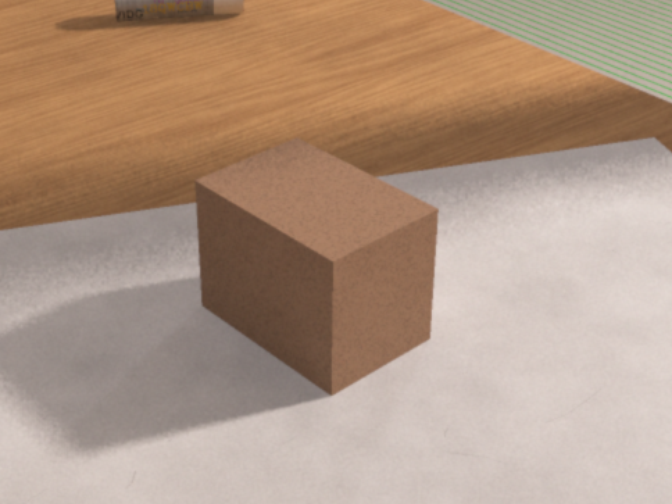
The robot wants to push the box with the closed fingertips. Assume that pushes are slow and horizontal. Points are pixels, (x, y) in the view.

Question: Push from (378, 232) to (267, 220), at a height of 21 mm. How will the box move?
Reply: It slides, and turns counterclockwise by about 20° (seen from above).

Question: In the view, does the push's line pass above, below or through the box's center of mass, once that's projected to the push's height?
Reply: Above it

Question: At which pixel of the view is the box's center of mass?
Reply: (313, 260)
